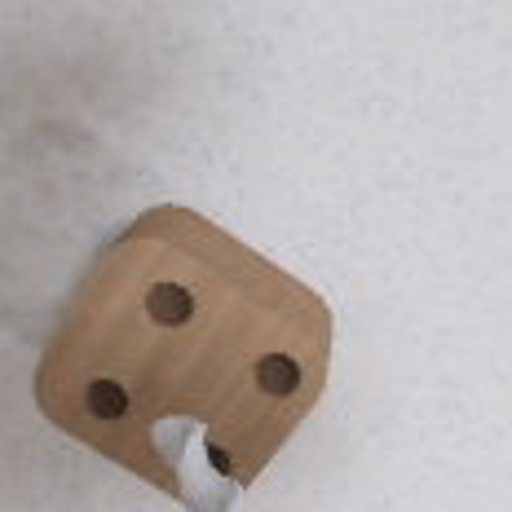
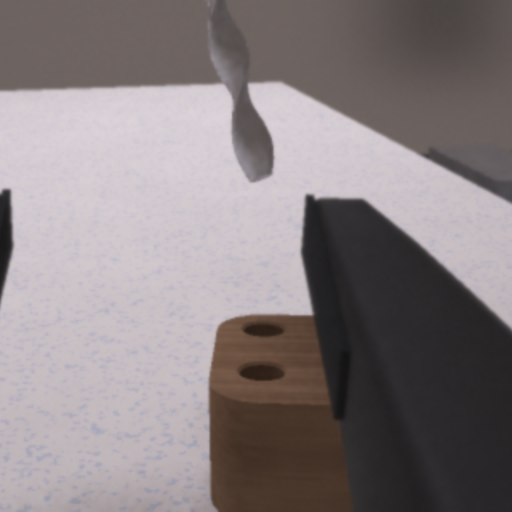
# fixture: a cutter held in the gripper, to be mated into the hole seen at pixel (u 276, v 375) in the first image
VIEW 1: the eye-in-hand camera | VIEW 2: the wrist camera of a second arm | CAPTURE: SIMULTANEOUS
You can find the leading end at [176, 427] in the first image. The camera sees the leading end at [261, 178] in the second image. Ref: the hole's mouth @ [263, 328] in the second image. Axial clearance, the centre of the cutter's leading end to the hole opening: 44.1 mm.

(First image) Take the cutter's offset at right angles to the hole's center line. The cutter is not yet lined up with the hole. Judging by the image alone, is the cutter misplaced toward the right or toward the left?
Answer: Toward the left
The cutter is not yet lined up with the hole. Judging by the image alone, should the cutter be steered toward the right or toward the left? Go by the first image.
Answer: Toward the right
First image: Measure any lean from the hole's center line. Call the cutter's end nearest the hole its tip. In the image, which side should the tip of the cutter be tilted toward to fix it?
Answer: Right
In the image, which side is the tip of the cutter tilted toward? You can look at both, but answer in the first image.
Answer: Left
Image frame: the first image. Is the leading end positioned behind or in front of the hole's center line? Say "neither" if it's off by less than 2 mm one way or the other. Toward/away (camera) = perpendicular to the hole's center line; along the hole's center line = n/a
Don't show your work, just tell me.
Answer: In front
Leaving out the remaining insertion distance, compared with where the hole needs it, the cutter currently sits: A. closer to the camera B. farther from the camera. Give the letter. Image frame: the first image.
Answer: A
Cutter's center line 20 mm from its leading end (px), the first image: [203, 477]
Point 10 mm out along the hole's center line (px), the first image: [271, 394]
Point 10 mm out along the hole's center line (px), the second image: [263, 291]
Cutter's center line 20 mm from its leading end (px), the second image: [241, 101]
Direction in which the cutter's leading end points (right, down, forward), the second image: [0.22, 0.93, -0.28]
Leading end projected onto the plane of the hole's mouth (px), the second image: [263, 352]
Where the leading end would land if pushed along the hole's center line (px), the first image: [213, 335]
